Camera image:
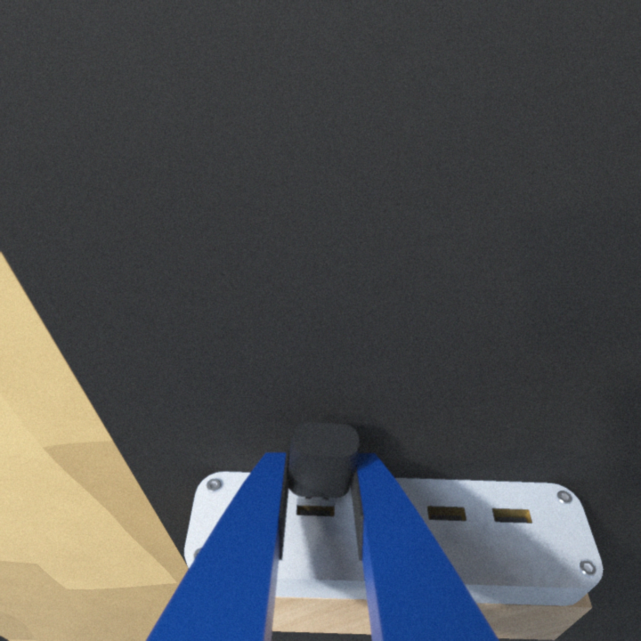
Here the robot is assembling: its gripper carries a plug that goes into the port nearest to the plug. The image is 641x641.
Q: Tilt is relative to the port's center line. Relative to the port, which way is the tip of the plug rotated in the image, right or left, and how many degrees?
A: Left, 3 degrees
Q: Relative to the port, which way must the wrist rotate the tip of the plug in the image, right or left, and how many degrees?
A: Right, 3 degrees
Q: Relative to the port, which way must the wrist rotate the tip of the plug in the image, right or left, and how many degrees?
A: Right, 3 degrees
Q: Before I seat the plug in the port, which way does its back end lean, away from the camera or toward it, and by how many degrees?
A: Toward the camera, by 2 degrees.
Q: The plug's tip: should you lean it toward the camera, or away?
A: toward
